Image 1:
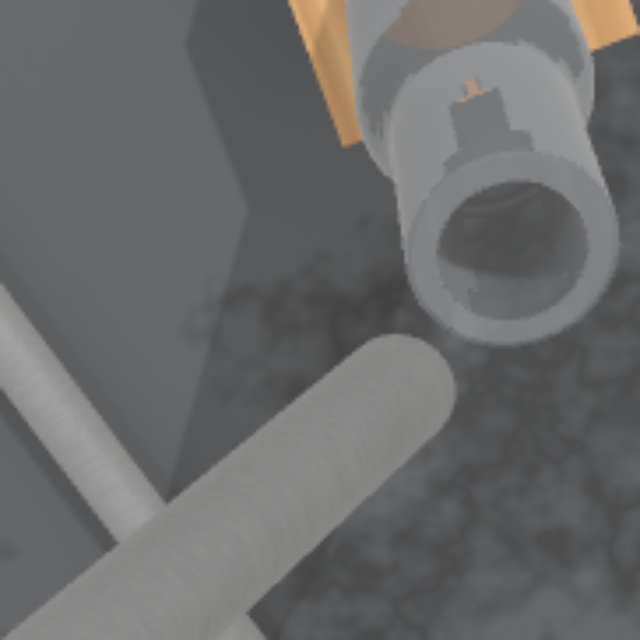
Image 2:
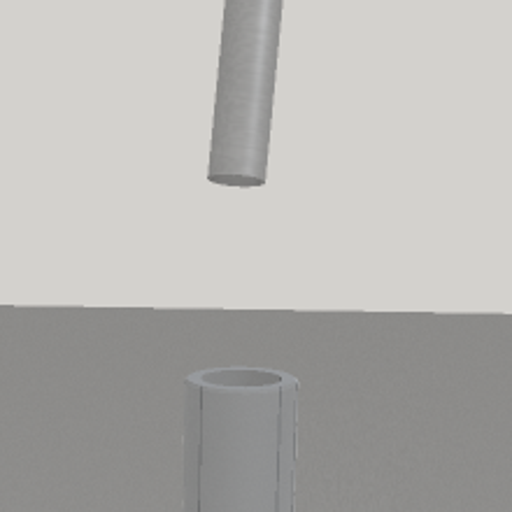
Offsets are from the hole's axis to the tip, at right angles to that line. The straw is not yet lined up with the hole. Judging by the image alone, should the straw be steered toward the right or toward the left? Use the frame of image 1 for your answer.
Toward the right
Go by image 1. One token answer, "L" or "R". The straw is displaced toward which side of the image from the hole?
L
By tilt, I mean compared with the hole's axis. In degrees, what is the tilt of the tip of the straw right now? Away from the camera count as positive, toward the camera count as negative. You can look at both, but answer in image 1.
+7°
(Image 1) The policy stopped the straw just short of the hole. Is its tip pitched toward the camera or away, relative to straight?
Its tip is pitched away from the camera.
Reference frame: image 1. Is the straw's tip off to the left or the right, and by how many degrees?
The right, 18°
